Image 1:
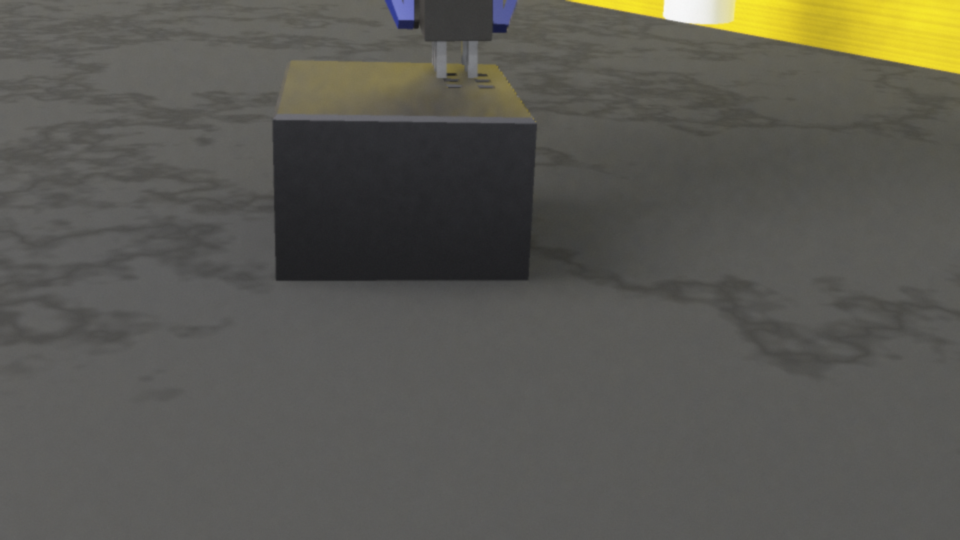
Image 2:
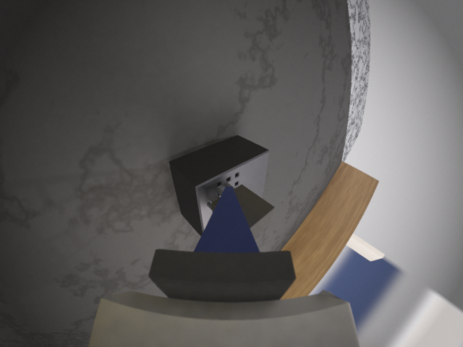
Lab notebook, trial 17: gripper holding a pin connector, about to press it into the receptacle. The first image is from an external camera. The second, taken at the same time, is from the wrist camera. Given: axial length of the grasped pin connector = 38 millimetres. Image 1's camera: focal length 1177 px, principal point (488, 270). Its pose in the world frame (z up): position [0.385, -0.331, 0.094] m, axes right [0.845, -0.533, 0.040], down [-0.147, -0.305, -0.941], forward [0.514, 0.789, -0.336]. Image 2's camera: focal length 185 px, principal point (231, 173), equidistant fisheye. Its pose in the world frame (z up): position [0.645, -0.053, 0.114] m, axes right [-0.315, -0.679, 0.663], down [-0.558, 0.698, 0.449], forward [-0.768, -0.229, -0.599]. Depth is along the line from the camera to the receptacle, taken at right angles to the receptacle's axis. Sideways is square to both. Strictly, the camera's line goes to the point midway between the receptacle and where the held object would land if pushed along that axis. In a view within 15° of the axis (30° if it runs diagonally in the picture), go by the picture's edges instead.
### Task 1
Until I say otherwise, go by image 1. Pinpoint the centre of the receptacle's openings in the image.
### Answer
(467, 80)
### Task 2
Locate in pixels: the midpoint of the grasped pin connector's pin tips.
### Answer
(454, 70)
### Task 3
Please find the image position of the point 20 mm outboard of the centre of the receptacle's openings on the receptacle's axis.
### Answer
(470, 0)
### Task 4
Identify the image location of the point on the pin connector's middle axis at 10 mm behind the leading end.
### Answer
(454, 32)
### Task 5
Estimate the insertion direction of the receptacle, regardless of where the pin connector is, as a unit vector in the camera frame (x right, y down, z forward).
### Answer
[-0.04, 0.94, 0.34]
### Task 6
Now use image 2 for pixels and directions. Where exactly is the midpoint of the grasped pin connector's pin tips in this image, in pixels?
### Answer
(217, 194)
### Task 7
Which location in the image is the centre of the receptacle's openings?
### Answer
(228, 184)
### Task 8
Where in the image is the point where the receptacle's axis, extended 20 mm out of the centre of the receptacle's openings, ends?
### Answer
(249, 199)
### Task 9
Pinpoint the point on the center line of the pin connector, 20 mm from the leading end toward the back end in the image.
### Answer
(237, 210)
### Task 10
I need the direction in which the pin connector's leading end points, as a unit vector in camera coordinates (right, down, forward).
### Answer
[-0.68, -0.46, 0.56]
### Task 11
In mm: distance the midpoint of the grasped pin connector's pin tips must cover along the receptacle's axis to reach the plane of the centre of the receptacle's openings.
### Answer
1 mm
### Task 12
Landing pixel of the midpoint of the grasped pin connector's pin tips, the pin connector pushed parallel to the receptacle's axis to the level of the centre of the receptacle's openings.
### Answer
(216, 193)
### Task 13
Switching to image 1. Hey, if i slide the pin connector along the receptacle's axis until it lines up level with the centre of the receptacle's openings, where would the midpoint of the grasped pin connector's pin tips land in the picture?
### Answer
(454, 72)
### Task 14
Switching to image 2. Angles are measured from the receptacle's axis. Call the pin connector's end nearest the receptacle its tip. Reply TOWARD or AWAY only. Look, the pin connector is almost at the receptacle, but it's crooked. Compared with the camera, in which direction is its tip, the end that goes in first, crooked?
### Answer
TOWARD
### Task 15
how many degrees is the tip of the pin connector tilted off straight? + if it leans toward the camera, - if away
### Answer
+2°
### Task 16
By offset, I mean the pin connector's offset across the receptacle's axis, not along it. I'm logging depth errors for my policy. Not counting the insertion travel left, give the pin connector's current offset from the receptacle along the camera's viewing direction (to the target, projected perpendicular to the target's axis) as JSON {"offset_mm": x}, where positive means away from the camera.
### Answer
{"offset_mm": -4}
